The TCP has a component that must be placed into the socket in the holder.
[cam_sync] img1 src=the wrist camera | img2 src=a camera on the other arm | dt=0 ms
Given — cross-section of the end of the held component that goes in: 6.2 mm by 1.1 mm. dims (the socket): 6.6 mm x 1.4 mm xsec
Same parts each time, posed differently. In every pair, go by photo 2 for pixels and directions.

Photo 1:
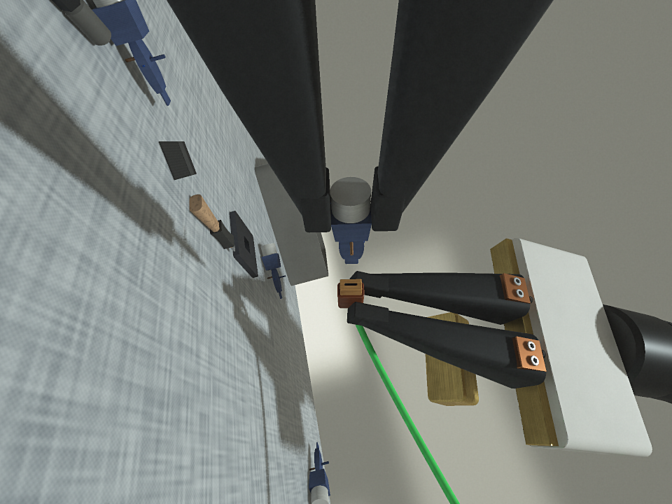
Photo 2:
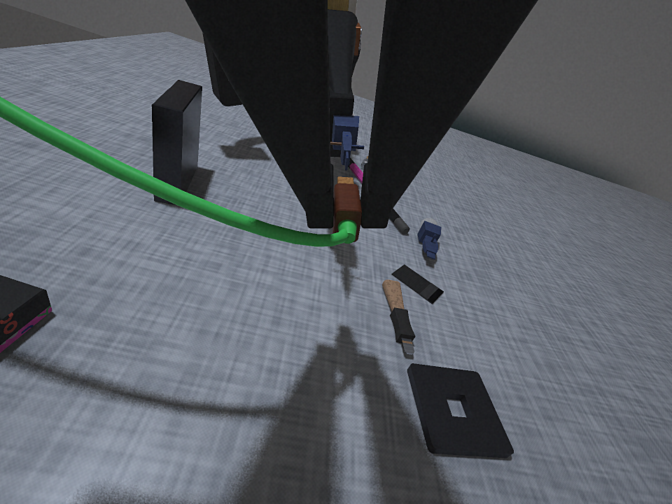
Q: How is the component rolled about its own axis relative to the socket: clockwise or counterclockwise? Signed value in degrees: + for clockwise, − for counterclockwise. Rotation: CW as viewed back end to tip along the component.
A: 0
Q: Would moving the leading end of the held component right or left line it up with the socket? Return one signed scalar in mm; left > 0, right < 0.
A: +2.2
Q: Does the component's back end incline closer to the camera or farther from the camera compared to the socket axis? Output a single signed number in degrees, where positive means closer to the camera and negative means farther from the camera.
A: -2
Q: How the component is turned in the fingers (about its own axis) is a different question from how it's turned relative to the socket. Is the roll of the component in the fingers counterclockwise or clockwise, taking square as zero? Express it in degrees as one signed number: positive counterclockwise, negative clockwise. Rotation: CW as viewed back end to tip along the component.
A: 0
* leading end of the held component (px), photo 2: [346, 164]
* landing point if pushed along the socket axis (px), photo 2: [349, 188]
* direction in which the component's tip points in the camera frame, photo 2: [0.00, 0.66, -0.75]
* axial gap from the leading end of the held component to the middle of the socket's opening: 19.9 mm

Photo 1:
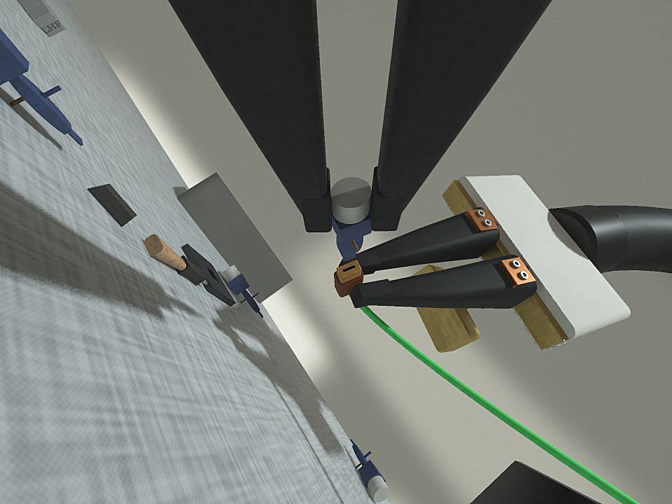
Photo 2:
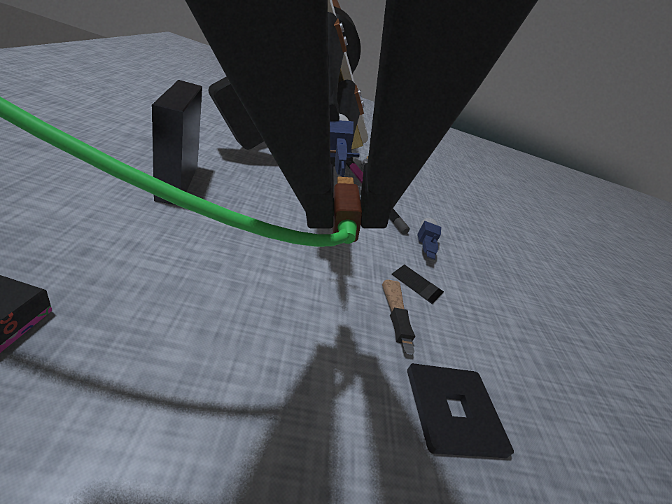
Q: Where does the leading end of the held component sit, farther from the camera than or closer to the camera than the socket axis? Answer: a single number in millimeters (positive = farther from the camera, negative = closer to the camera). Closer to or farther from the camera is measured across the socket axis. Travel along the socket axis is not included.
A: 0.0
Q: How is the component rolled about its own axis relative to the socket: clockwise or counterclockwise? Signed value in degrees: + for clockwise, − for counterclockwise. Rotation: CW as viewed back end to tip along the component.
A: 0
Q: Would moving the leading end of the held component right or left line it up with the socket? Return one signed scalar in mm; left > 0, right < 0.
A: 0.0
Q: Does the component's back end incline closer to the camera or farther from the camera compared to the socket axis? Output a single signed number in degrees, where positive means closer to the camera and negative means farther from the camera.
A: 0
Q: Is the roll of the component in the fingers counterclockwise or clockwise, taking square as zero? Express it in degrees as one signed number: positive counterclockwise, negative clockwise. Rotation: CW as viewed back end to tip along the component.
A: +23
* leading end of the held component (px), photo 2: [342, 174]
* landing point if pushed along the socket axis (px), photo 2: [343, 189]
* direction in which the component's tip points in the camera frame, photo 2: [0.03, 0.68, -0.73]
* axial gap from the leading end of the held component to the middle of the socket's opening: 11.2 mm
